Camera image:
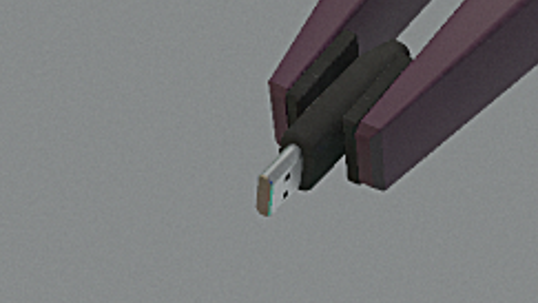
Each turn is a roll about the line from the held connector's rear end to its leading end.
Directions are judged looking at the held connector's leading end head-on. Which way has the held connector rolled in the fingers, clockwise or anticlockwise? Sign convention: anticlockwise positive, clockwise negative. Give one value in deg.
-9

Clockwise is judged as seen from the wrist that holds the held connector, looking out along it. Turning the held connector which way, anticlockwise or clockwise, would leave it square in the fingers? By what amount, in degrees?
Clockwise, 9°

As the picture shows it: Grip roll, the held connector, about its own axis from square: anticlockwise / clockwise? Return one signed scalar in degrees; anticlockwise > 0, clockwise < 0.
-9
